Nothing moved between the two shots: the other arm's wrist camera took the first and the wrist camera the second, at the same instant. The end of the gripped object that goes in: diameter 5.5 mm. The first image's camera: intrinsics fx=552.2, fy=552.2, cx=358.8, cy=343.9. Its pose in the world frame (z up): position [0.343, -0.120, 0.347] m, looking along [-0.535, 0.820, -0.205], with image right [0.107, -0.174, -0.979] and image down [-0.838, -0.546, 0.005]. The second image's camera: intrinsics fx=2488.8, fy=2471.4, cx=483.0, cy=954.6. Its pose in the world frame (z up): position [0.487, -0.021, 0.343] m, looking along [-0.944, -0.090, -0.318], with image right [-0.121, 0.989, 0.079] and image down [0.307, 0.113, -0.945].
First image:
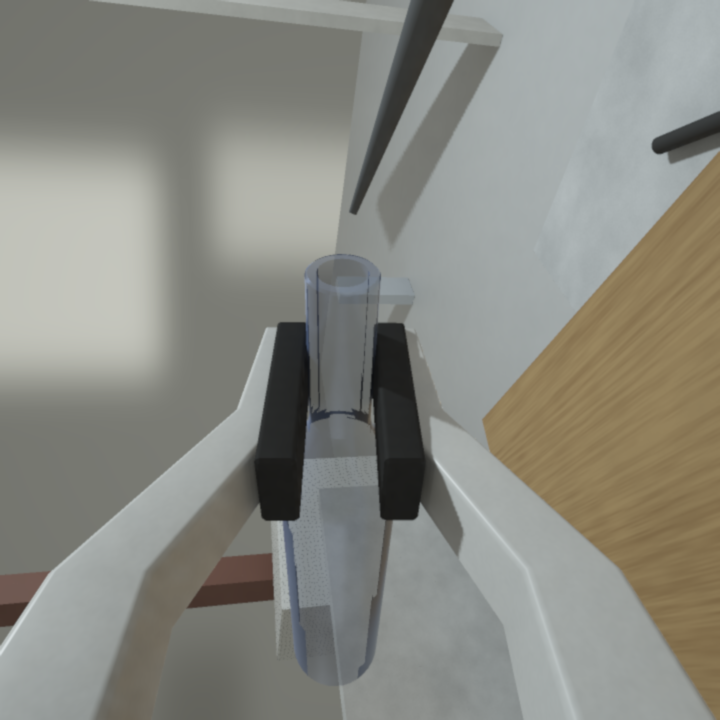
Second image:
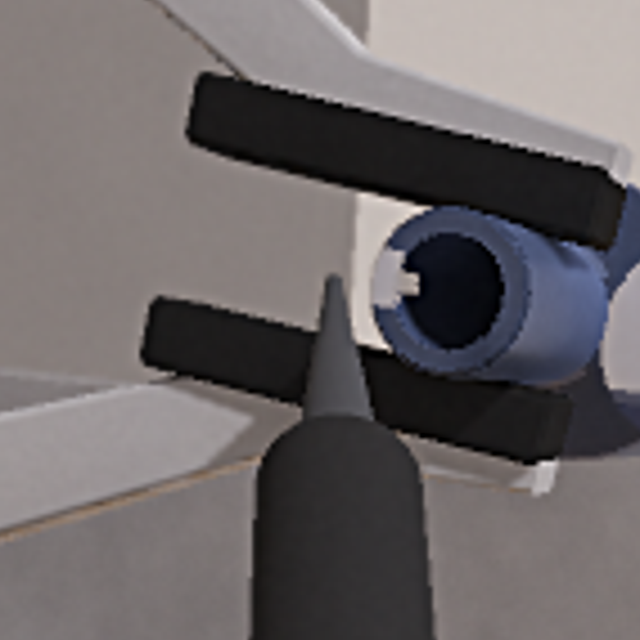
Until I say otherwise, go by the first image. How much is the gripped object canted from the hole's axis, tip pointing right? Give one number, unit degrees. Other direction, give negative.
-19
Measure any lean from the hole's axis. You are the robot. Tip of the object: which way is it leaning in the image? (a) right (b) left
b
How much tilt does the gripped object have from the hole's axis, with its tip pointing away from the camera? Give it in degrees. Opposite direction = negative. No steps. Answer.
-22
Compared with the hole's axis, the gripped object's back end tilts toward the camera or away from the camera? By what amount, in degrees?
Away, 22 degrees
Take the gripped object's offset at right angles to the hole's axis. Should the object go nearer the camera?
No
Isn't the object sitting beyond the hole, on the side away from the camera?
No
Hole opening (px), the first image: [342, 272]
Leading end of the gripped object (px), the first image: [352, 213]
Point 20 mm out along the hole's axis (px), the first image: [345, 141]
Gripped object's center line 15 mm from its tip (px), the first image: [395, 99]
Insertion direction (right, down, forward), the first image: [-0.04, 0.77, 0.64]
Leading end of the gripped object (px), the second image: [333, 281]
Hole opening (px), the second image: [448, 291]
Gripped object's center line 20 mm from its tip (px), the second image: [336, 405]
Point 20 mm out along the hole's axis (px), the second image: [373, 276]
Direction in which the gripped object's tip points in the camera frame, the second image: [-0.06, -0.59, 0.80]
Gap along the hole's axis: 12.2 mm
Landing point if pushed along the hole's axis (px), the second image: [381, 290]
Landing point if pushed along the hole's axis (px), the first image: [350, 290]
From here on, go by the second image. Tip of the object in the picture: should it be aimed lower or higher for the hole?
lower
